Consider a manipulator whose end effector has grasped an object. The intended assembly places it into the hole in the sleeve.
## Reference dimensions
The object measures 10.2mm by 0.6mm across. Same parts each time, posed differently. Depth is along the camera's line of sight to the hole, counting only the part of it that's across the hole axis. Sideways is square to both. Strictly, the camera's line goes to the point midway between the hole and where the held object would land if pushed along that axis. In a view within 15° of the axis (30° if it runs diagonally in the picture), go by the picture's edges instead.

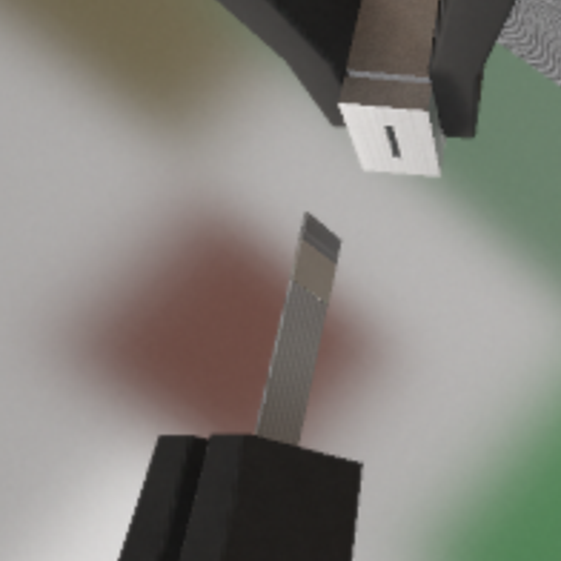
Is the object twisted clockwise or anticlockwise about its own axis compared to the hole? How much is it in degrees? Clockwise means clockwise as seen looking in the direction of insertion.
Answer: Anticlockwise, 16°

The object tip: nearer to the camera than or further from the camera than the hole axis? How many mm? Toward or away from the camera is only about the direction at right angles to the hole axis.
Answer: Nearer, 9.7 mm

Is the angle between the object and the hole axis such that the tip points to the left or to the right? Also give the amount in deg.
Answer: 0°

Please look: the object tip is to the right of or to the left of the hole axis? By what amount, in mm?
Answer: Left, 7.6 mm

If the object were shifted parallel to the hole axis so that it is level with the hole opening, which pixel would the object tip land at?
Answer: (350, 105)

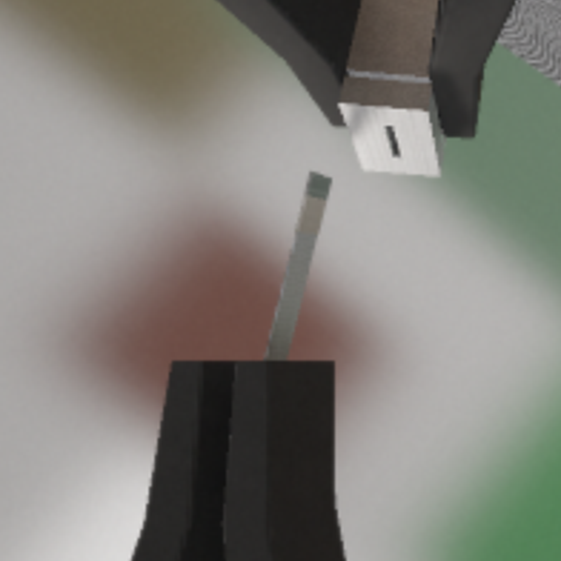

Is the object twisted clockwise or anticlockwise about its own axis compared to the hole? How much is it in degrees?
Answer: Anticlockwise, 2°

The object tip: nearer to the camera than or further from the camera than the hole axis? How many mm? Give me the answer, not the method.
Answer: Further, 8.8 mm

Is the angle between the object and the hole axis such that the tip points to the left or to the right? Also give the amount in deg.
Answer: Right, 2°

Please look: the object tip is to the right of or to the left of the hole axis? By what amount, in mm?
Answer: Left, 10.2 mm

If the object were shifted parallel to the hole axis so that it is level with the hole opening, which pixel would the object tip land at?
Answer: (326, 152)

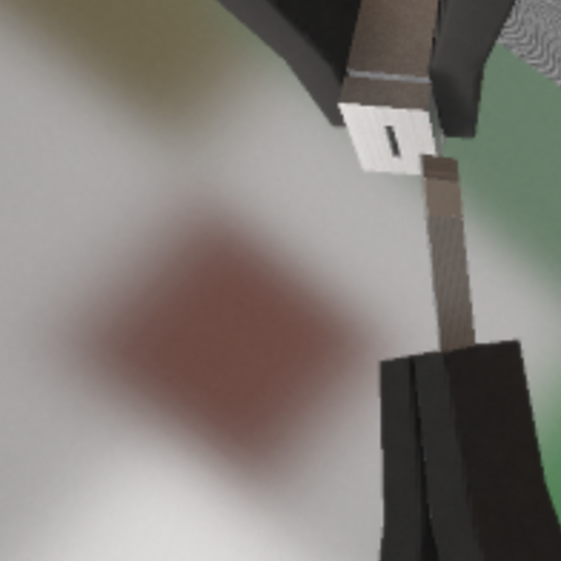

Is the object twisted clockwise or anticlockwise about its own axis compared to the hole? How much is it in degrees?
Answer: Anticlockwise, 29°

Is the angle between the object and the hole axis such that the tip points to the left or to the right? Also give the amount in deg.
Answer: Left, 15°

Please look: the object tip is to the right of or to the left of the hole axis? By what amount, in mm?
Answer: Right, 7.5 mm

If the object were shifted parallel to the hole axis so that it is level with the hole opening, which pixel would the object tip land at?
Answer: (440, 145)

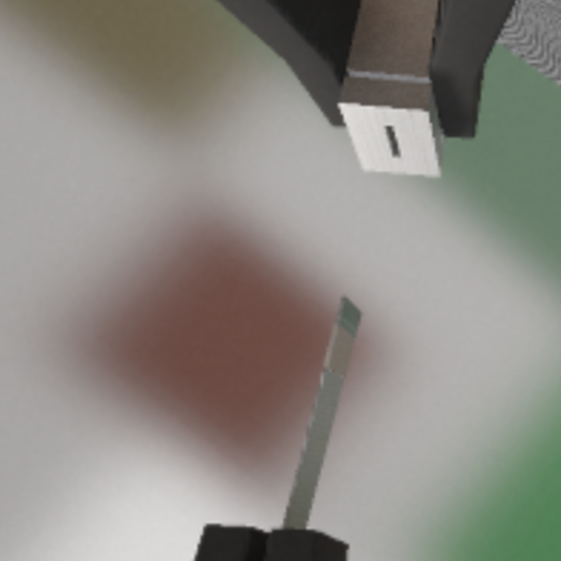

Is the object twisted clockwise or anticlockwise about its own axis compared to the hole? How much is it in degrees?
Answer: Anticlockwise, 2°

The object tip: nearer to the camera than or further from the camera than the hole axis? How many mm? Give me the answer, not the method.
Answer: Nearer, 4.9 mm

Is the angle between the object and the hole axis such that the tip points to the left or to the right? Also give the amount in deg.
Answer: Right, 3°

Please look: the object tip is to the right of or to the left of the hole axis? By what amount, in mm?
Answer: Left, 1.5 mm

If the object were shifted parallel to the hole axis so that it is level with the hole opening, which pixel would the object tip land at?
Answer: (386, 127)

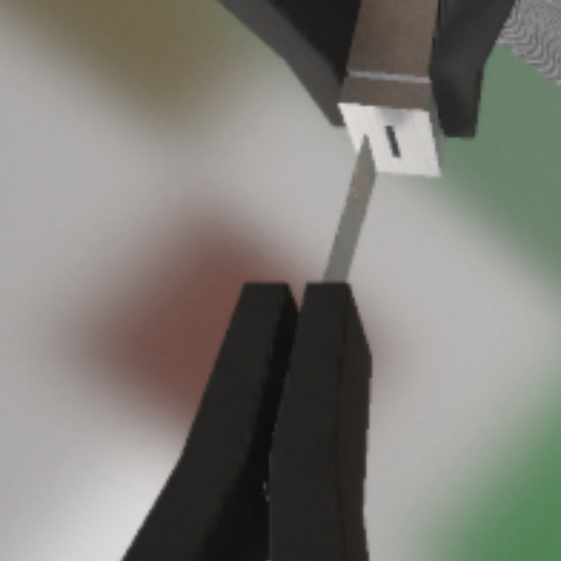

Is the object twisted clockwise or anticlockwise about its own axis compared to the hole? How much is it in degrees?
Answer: Anticlockwise, 2°

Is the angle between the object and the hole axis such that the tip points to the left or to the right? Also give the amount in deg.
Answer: Right, 3°

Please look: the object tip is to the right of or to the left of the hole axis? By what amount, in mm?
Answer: Left, 3.1 mm

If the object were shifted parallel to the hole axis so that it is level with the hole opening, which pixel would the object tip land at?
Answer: (373, 140)
